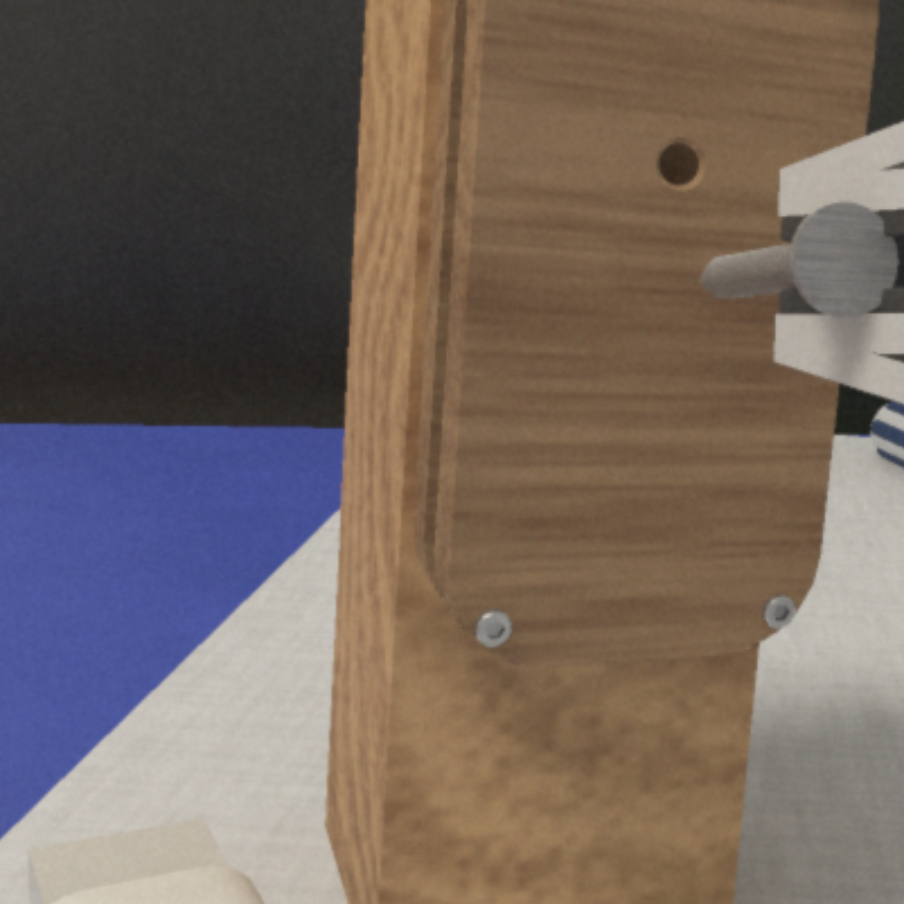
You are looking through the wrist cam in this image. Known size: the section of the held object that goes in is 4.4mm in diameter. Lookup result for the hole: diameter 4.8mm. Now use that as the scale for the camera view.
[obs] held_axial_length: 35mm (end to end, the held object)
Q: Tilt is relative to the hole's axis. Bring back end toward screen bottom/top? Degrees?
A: Toward screen bottom, 9.2°
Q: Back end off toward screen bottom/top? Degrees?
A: Toward screen top, 9.2°
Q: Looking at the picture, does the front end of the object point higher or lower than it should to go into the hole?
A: lower
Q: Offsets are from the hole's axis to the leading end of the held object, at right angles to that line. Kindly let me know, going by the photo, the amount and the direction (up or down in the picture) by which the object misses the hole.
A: Down, 12 mm
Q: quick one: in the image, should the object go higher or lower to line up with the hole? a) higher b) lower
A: a
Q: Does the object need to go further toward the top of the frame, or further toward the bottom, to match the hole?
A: Further toward the top
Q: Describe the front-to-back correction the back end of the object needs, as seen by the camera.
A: Leaning away from the camera
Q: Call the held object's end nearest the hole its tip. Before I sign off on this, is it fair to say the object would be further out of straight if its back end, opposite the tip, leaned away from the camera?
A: No
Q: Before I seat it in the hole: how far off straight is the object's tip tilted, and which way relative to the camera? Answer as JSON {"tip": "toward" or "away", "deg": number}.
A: {"tip": "away", "deg": 3.6}
